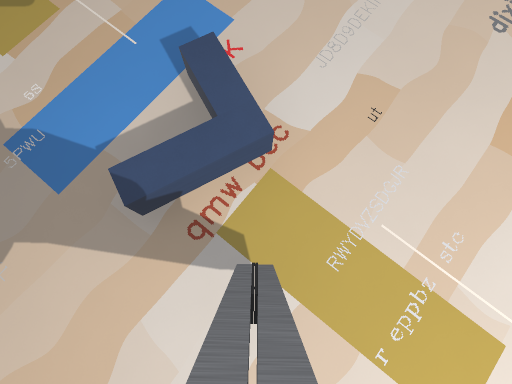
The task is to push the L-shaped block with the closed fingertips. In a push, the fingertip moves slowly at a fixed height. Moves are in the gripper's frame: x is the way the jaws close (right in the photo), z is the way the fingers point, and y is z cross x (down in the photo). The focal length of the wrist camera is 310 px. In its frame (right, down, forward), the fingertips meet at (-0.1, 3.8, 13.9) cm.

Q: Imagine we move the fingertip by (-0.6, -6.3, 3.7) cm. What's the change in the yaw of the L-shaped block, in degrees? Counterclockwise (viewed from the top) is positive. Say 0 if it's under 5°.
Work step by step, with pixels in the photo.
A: The push goes from (254, 275) to (246, 127).
In the photo, it goes mostly up.
The center of mass is at (205, 130).
The push's line passes right of the center of mass.
Pushing up, right of the center of mass, turns it counterclockwise.
Answer: 20
